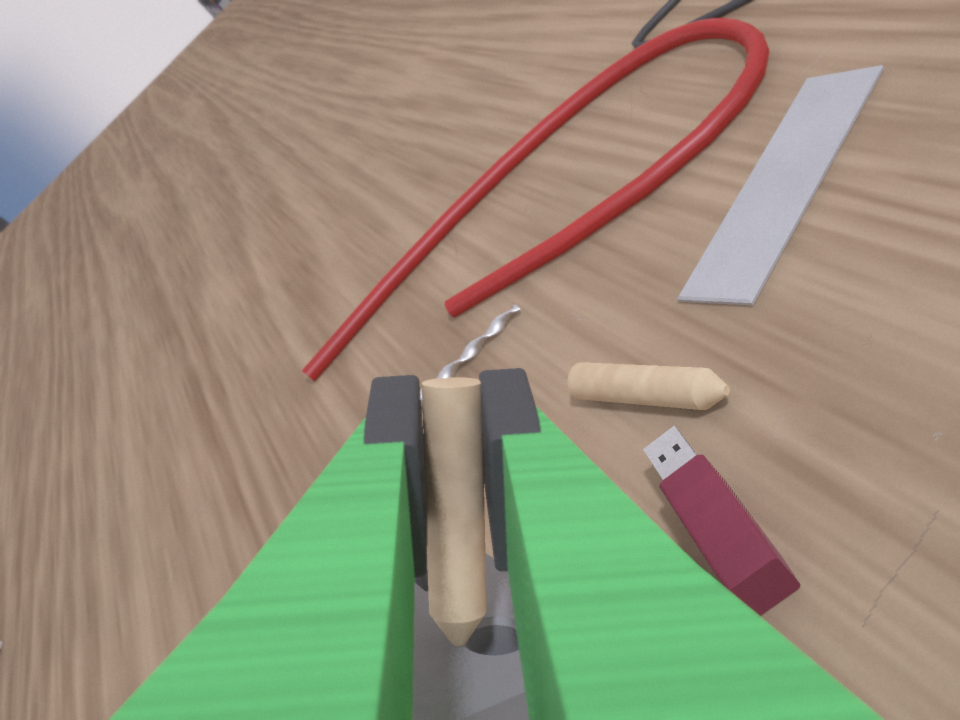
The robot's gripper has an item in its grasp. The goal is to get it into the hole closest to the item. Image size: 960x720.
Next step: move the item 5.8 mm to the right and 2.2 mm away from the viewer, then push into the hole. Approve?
Not yet. Tilt the item's tail end 6 degrees toward the viewer, pivoting on its leading end. Then make that move, and push it straight in.
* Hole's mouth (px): (495,635)
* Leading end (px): (458,643)
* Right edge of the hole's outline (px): (524,633)
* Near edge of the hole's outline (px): (496,651)
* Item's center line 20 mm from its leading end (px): (455,520)
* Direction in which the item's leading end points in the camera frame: [0.02, 0.99, 0.15]
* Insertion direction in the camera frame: [0.03, 0.97, 0.25]

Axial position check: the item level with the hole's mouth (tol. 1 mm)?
Yes
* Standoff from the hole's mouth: 0.3 mm
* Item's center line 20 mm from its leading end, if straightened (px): (453,525)
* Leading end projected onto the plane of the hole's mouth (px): (458,644)
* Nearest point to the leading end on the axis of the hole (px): (494,633)
